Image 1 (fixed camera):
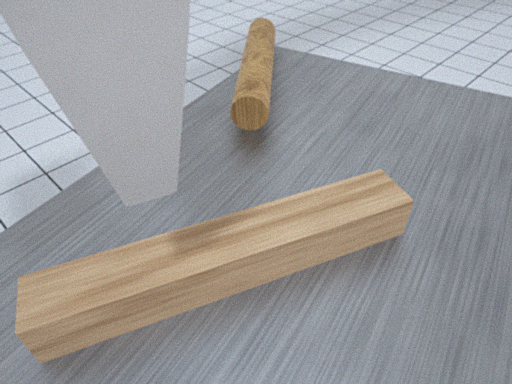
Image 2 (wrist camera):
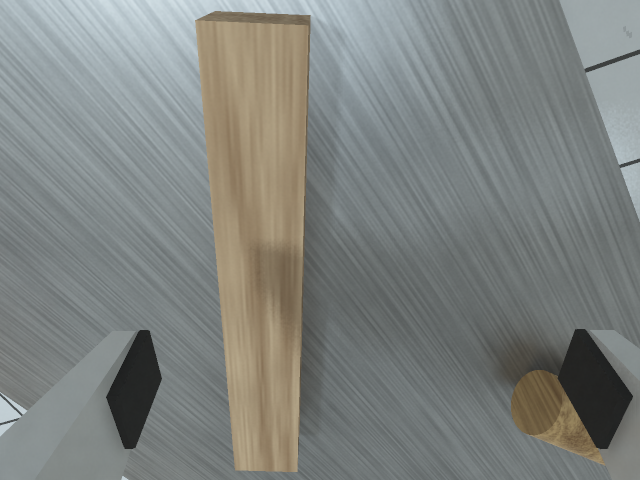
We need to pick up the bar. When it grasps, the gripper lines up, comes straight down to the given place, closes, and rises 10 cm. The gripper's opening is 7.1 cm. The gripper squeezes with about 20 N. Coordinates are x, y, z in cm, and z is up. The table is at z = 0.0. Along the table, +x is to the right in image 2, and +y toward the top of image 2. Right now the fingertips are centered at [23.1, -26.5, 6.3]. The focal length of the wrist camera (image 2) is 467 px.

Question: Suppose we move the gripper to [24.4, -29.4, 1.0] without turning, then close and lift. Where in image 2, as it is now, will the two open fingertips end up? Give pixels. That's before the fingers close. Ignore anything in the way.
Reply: [268, 299] and [503, 298]

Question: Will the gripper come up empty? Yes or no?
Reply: Yes
